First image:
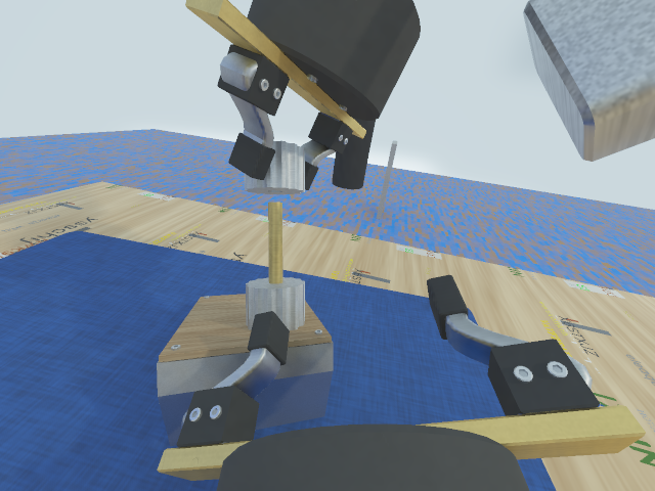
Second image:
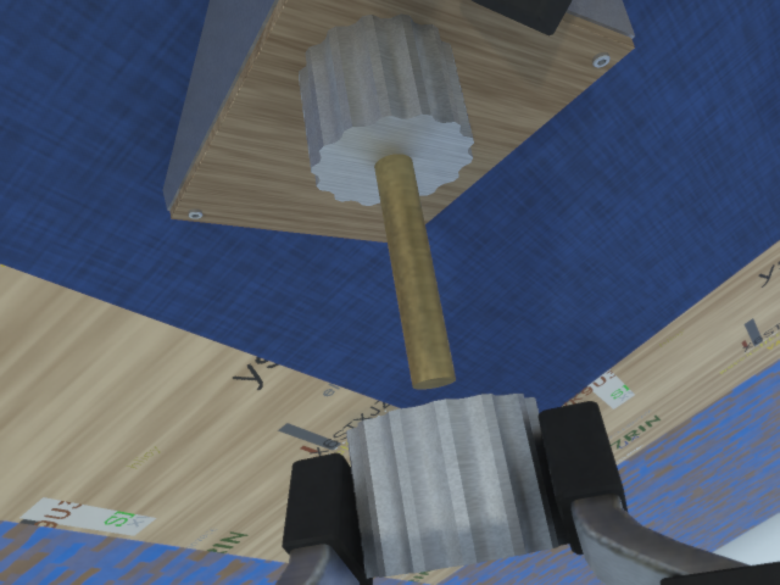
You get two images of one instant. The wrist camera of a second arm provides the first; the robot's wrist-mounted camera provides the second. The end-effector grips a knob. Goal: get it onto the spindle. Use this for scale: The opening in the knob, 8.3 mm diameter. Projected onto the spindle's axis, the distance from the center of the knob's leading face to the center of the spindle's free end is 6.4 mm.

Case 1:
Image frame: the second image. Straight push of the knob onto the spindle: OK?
Yes. It's lined up and straight, so slide it straight on.
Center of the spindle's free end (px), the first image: x=275, y=202
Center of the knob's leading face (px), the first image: x=275, y=191
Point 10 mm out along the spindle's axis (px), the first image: x=275, y=185
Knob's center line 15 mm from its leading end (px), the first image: x=275, y=164
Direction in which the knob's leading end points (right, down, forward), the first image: [0.00, 1.00, 0.05]
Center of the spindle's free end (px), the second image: x=434, y=383
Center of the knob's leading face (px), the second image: x=440, y=418
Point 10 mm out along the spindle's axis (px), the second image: x=444, y=438
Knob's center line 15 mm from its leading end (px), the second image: x=457, y=505
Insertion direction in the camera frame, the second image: [-0.16, -0.92, 0.35]
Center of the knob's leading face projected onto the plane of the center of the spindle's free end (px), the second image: x=434, y=383
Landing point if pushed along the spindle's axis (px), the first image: x=275, y=202
